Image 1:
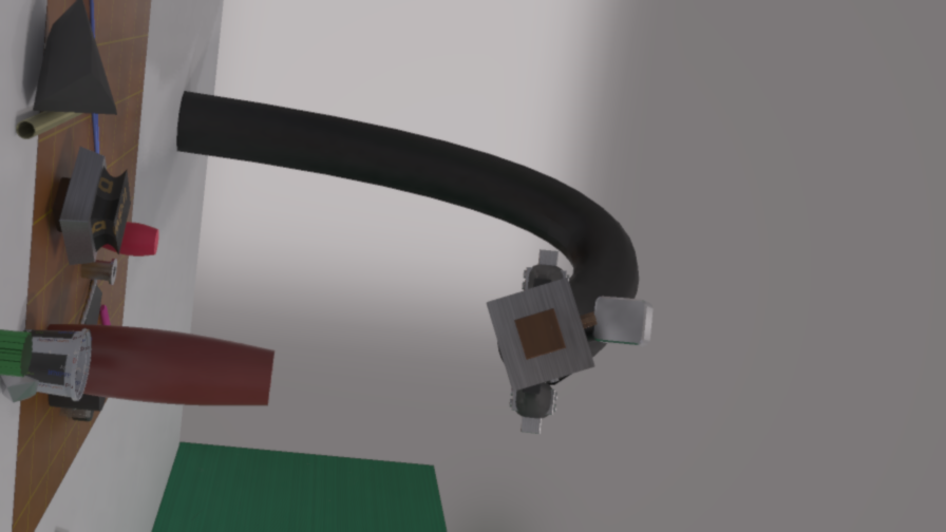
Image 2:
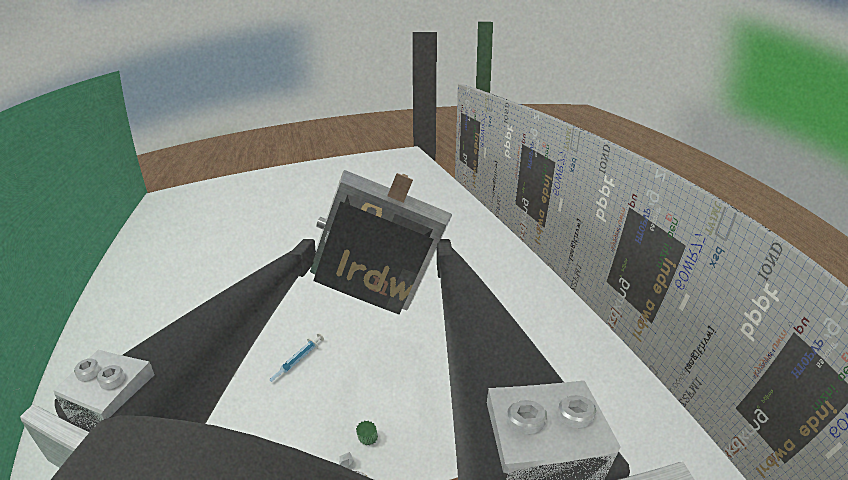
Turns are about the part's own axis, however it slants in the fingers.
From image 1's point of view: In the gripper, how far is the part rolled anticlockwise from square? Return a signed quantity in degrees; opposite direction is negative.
+23
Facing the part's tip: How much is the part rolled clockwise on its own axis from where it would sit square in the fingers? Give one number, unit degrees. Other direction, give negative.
-23
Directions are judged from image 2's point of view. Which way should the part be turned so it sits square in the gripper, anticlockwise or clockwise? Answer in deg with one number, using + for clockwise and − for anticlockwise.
-23
